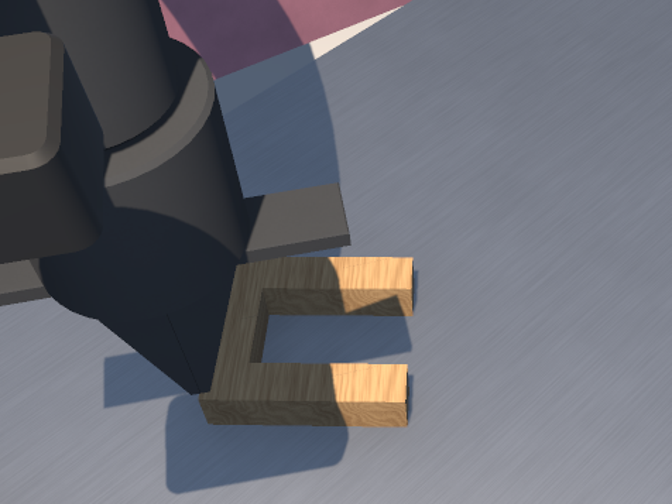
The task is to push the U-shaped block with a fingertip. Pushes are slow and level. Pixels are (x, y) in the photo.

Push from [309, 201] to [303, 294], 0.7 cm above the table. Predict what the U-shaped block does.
It slides along with almost no turn.
